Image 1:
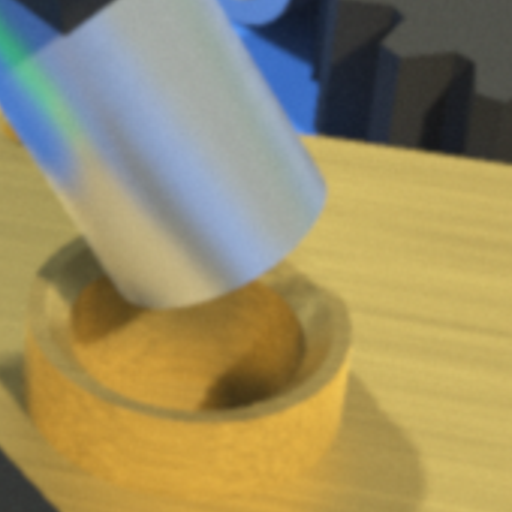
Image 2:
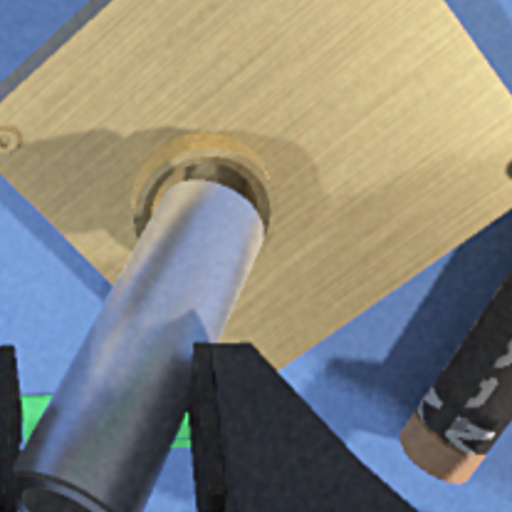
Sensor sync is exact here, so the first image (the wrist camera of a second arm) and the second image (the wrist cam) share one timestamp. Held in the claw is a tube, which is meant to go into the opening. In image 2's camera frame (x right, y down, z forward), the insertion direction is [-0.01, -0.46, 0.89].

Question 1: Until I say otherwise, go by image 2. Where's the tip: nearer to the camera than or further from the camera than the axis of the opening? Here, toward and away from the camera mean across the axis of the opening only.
nearer

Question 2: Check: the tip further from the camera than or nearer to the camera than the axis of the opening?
nearer

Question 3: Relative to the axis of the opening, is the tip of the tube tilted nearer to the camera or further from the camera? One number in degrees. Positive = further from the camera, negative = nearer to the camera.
-14.5

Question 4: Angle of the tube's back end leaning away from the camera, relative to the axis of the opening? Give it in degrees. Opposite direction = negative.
14.5

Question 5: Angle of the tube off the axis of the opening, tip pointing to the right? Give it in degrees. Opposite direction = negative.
29.3

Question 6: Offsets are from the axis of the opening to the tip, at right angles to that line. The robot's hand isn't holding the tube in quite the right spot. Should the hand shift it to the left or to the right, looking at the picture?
It should shift it to the left.
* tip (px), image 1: (218,231)
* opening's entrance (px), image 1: (187,315)
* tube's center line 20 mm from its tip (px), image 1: (102,46)
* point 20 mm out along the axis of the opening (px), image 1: (206,128)
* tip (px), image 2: (211,222)
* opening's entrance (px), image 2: (206,217)
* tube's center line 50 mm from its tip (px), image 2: (95,454)
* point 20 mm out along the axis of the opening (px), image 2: (218,267)
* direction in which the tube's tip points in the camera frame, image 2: [0.40, -0.69, 0.60]
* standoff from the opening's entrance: 8.0 mm
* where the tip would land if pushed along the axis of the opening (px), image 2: (206,204)
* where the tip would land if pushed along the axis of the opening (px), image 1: (210,304)
